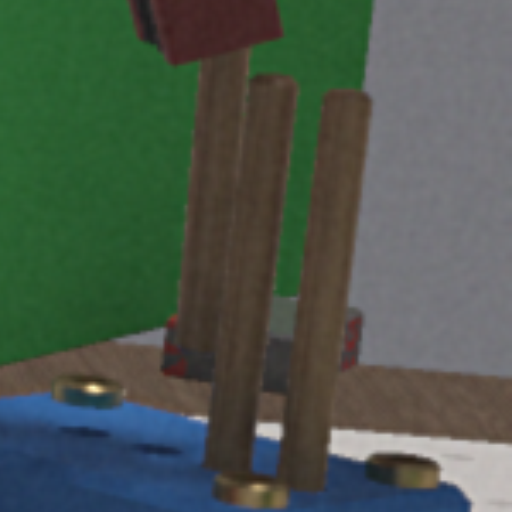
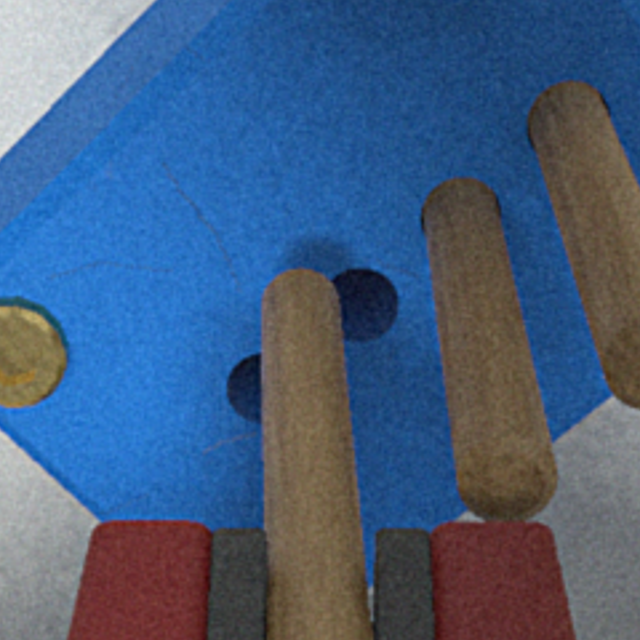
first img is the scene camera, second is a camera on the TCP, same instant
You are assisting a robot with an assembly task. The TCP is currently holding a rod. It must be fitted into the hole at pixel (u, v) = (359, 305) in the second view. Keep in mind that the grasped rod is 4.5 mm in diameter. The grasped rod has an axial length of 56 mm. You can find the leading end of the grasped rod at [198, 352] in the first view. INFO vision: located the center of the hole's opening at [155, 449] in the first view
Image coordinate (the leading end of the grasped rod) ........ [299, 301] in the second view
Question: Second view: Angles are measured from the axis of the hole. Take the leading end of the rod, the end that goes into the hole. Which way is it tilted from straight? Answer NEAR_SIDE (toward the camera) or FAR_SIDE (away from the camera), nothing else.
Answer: NEAR_SIDE
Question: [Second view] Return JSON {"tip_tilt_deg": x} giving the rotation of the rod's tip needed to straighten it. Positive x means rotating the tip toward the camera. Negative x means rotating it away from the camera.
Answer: {"tip_tilt_deg": -2.1}
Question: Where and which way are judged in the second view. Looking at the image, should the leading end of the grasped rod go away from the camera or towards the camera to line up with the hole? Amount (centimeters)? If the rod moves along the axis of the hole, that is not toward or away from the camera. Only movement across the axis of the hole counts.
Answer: away, 0.36 cm
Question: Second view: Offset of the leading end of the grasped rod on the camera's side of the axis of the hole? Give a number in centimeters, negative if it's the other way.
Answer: 0.36
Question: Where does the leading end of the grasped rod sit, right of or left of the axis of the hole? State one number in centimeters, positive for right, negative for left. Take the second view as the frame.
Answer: -0.36
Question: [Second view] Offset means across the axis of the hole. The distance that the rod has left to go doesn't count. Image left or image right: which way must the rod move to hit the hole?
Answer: Image right
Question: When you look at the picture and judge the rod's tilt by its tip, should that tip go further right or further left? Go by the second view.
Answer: The tip should go further right.
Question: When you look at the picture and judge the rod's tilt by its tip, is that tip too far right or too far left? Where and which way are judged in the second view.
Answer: The tip is too far left.
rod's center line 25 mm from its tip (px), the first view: [222, 86]
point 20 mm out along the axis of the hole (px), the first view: [181, 236]
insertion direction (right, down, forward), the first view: [-0.09, 0.98, 0.18]
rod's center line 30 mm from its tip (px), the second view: [315, 572]
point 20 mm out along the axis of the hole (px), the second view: [365, 443]
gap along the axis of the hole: 0.88 cm
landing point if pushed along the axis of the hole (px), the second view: [301, 249]
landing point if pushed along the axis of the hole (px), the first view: [186, 445]
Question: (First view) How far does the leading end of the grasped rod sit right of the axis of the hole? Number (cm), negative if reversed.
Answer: 0.28
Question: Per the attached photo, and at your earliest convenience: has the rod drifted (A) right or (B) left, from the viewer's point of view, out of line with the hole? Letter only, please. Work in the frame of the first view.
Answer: A
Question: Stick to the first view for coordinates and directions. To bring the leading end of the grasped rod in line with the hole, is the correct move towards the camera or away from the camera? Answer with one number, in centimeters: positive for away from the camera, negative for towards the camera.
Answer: -0.43
